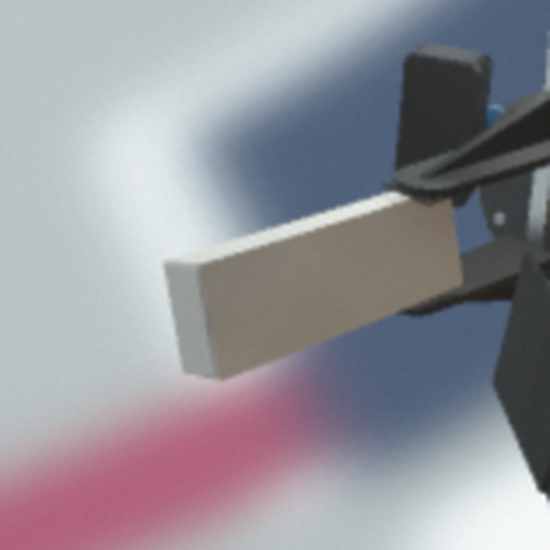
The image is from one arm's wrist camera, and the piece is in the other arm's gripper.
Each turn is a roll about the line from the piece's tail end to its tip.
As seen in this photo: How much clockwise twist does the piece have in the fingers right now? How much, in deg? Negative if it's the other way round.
-19
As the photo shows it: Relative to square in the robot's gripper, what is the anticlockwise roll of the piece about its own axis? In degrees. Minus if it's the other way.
+19
